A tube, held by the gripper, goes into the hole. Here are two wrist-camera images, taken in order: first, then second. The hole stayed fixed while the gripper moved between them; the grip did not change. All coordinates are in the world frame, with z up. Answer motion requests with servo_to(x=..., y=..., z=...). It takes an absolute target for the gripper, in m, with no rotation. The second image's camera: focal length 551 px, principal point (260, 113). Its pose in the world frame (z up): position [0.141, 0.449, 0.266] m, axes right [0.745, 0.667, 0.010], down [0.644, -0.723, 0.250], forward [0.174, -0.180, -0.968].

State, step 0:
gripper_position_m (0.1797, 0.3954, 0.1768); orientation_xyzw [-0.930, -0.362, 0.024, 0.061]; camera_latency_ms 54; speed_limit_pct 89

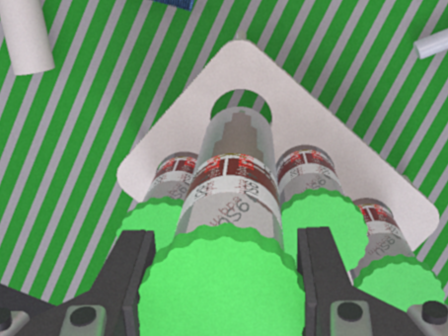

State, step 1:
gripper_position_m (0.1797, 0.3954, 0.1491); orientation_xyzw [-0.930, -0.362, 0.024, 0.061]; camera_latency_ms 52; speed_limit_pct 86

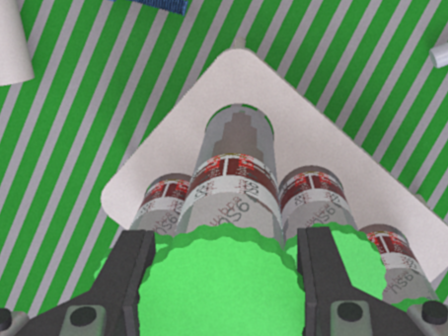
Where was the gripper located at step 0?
(0.1797, 0.3954, 0.1768)
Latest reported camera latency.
52 ms
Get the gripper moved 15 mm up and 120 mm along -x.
servo_to(x=0.0597, y=0.3954, z=0.1641)
